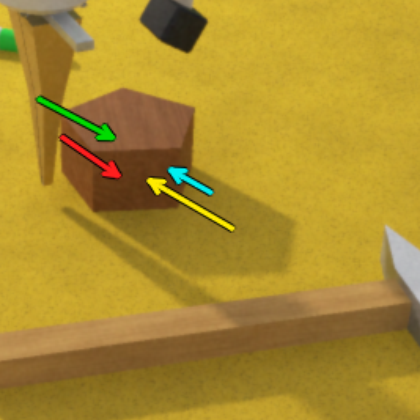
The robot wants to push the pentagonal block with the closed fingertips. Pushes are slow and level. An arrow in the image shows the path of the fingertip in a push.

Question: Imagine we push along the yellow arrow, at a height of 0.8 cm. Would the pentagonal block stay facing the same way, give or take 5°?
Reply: Yes
